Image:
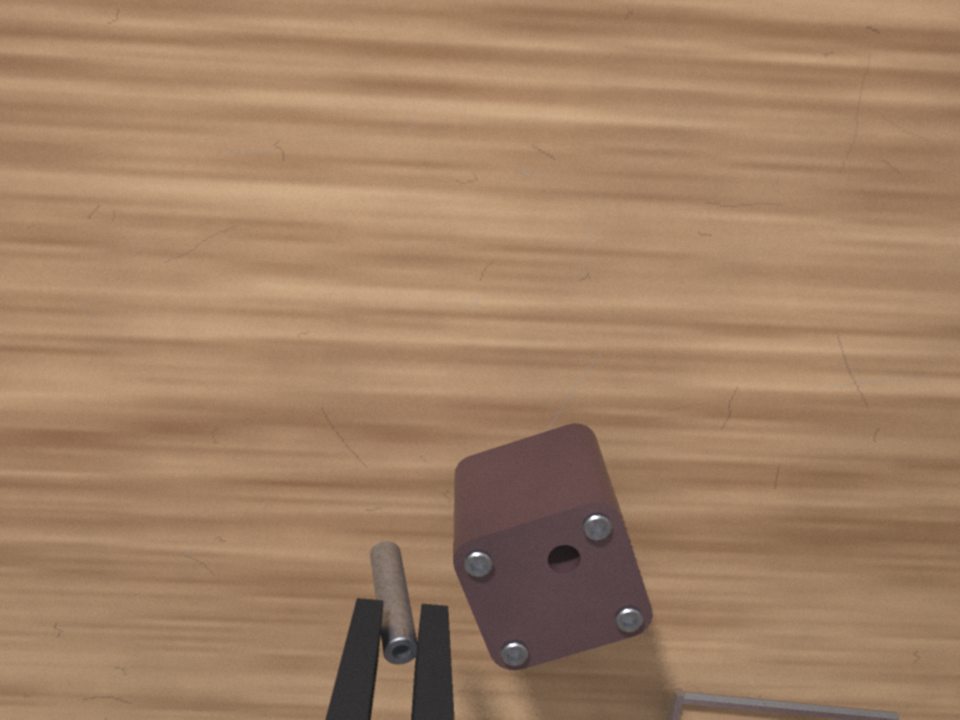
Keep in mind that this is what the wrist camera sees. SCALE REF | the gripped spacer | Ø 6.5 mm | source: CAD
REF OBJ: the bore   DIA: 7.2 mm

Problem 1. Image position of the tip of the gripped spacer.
(385,553)
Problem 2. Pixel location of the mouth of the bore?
(564,559)
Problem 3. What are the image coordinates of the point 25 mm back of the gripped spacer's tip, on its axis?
(398,637)
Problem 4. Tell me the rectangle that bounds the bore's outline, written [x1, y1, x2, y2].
[547, 544, 580, 573]
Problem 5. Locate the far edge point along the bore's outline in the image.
(564,573)
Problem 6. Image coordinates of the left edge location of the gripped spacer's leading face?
(369,555)
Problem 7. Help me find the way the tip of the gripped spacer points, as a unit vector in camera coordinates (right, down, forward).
[-0.19, -0.44, 0.88]
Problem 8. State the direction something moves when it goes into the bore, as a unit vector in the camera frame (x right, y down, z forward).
[-0.02, -0.35, 0.94]
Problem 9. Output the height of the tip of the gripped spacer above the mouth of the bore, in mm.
3.8 mm
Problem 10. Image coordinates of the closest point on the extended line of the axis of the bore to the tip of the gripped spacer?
(566,569)
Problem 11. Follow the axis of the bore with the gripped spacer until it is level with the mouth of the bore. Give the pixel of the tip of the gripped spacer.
(386,544)
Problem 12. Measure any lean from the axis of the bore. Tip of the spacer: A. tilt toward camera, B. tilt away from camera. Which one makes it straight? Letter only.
B
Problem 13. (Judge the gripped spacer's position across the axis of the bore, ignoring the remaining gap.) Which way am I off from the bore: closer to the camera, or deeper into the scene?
Closer to the camera.
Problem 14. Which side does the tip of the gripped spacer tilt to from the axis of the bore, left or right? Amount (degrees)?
left, 10°
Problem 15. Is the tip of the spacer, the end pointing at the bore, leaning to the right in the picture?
No
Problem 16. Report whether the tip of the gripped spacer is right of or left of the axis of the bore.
left
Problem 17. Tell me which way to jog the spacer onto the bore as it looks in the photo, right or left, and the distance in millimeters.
Right, 38.0 millimeters
